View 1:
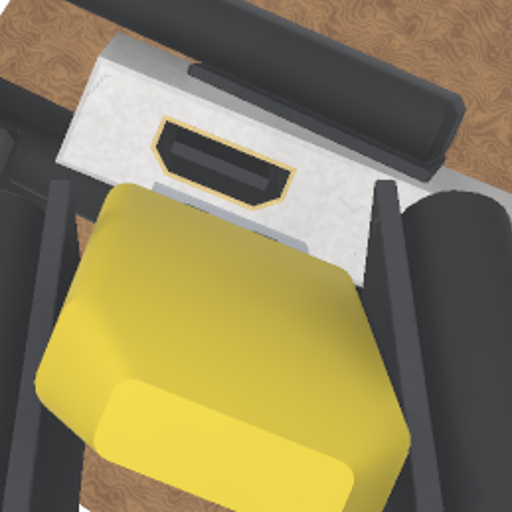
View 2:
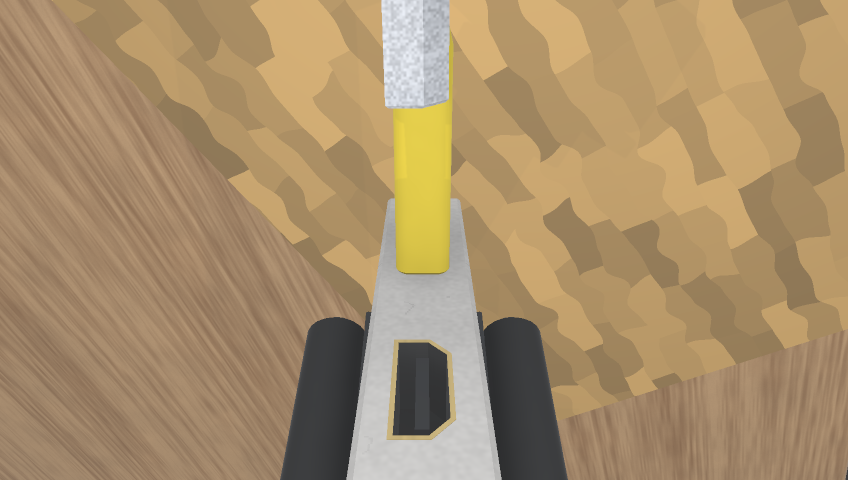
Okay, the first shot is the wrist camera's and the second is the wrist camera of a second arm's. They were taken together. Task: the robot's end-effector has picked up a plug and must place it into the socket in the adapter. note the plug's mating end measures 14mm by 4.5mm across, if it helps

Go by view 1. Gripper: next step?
It's lined up and straight, so guide it straight in.
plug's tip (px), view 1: (220,235)
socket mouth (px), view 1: (219,167)
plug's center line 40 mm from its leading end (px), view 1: (223,427)
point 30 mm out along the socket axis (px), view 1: (218,242)
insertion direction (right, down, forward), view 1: [0.00, -0.11, 0.99]
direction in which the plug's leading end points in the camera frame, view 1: [-0.01, -0.10, 1.00]
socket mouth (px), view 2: (422,384)
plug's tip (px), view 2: (418,90)
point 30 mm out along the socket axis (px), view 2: (421,71)
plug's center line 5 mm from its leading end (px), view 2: (417,23)
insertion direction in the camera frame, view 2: [0.00, 0.91, 0.41]
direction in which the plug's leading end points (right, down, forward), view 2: [0.01, 0.91, 0.41]
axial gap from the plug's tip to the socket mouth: 29 mm
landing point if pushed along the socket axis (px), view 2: (419,383)
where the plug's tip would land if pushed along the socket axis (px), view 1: (221,165)
